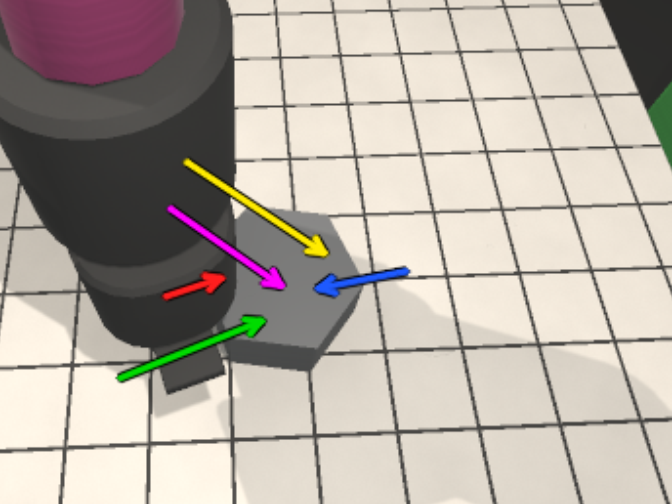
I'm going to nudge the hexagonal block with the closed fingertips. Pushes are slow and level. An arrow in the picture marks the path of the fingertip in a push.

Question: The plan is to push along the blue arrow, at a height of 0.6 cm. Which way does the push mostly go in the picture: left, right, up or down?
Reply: left

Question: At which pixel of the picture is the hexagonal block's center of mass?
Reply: [279, 288]

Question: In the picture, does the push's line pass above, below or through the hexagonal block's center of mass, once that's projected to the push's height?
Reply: Through it

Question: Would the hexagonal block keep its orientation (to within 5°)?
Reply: Yes.
